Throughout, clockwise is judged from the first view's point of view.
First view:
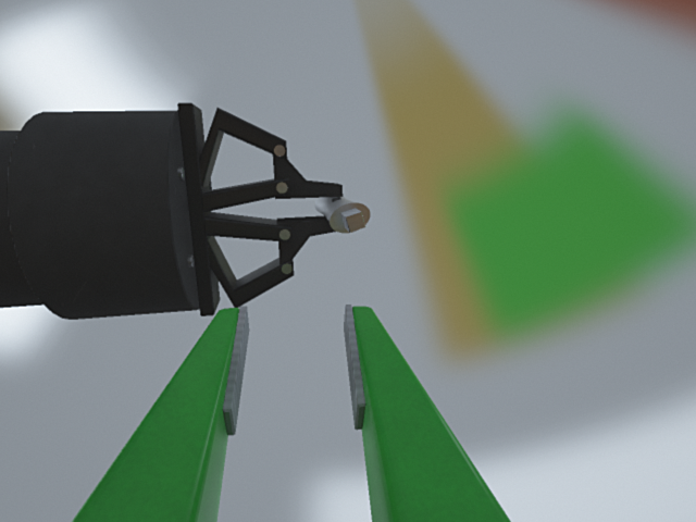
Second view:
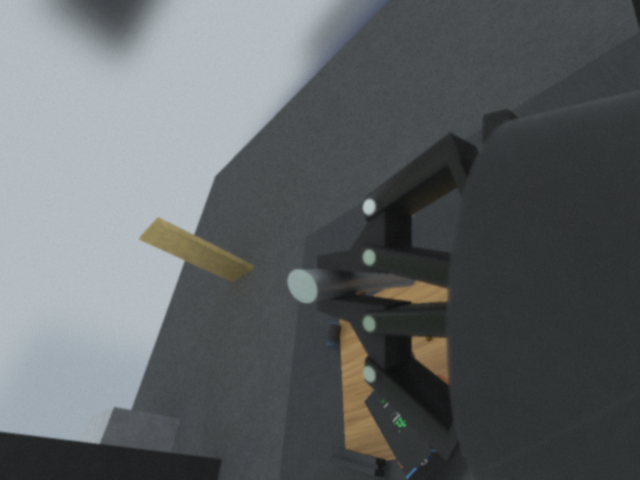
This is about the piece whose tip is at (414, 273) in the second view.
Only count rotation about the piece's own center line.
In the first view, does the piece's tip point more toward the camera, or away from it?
Toward
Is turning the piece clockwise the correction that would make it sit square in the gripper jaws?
Yes
